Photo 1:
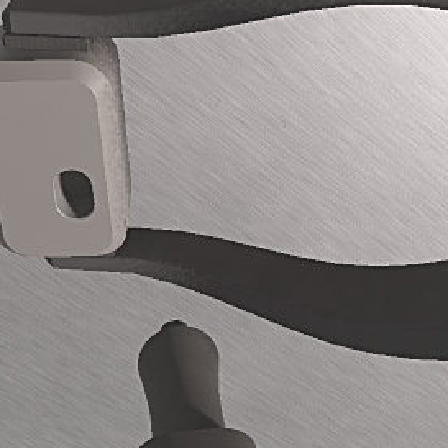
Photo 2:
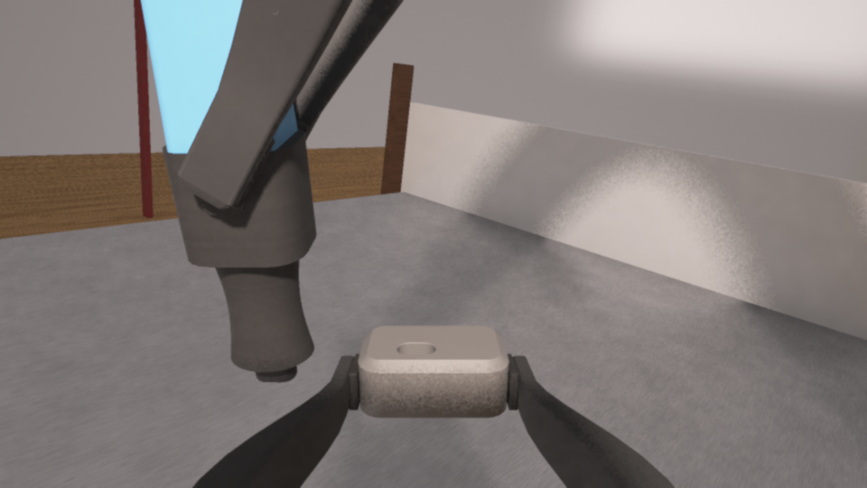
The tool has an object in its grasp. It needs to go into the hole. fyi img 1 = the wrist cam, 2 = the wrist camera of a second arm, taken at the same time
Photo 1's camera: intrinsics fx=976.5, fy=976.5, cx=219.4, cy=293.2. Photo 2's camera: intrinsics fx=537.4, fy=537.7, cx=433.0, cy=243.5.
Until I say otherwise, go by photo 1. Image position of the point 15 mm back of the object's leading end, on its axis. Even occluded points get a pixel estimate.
(183, 393)
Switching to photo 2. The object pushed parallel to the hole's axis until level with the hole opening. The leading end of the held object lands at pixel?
(277, 381)
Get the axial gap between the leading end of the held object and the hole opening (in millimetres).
1.8 mm
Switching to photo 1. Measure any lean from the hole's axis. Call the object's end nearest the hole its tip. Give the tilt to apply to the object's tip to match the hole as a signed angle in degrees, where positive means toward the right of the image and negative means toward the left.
+7°
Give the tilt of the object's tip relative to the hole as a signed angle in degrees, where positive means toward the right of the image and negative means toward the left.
-7°
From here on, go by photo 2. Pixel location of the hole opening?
(416, 348)
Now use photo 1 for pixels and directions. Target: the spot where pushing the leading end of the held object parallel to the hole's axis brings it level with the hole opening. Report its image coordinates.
(175, 331)
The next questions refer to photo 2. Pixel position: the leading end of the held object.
(277, 374)
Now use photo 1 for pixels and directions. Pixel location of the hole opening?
(73, 195)
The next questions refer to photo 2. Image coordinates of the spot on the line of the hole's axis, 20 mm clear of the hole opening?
(415, 279)
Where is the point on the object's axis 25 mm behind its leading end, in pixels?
(261, 284)
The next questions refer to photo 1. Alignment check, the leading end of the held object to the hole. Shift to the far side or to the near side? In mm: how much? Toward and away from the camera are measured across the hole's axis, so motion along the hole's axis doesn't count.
near side, 30.0 mm
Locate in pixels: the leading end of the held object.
(174, 337)
